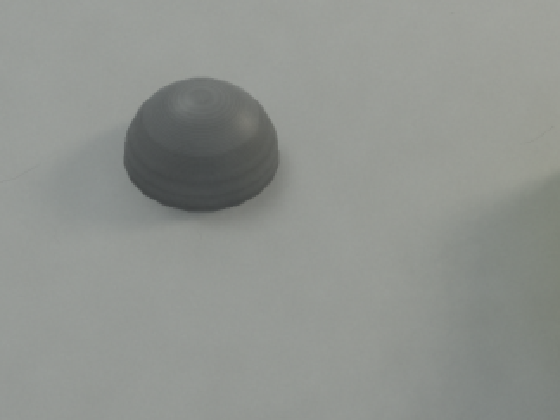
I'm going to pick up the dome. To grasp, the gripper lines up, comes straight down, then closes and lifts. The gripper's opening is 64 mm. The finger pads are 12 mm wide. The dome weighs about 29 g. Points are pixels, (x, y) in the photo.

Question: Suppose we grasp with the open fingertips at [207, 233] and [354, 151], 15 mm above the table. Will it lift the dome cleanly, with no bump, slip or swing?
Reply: No
